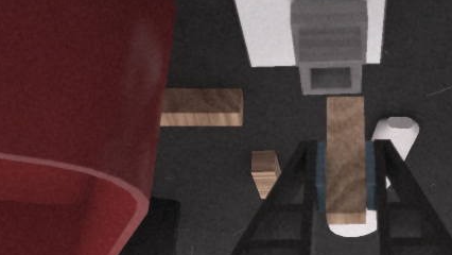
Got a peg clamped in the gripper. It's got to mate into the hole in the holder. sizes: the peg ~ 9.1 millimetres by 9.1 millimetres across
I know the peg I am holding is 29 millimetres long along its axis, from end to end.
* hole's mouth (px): [331, 79]
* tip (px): [345, 104]
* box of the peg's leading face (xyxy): [327, 96, 363, 113]
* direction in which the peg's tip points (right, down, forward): [-0.01, -0.88, 0.48]
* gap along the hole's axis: 6.3 mm
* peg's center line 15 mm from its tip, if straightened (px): [347, 159]
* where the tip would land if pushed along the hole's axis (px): [344, 83]
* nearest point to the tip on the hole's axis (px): [331, 100]
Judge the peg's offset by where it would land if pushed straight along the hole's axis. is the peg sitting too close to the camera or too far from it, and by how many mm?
too far from the camera, 2.4 mm
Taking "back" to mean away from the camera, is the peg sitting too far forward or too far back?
too far back
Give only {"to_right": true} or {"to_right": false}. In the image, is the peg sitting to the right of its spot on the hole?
{"to_right": true}
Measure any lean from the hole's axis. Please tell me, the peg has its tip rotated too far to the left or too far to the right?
Too far to the right.
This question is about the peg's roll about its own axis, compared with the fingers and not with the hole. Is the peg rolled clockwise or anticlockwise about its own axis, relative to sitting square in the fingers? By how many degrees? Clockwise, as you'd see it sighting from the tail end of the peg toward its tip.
0 degrees
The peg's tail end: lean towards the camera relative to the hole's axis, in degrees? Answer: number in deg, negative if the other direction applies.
-3
